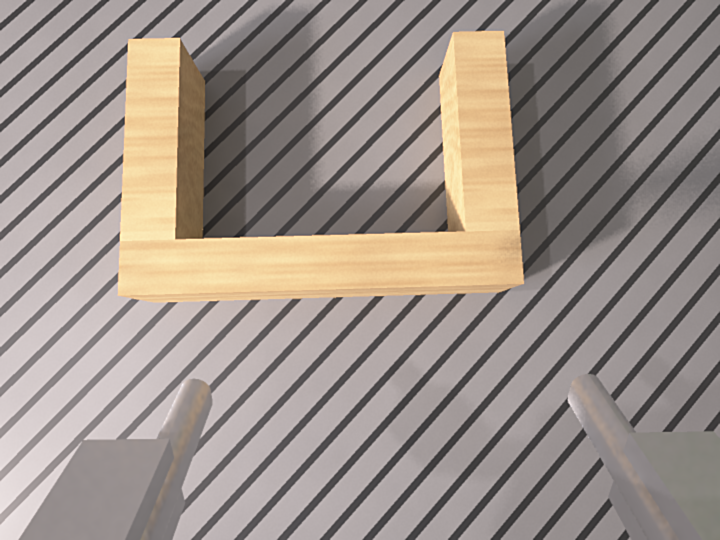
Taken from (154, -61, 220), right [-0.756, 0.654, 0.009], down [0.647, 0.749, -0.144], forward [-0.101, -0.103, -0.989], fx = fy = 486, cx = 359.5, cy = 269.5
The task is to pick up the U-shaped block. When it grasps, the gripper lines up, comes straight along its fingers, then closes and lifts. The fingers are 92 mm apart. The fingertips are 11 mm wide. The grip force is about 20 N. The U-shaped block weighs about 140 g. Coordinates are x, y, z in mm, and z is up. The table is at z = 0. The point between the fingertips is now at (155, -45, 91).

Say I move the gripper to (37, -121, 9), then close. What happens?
It's held firmly, and lifts cleanly.
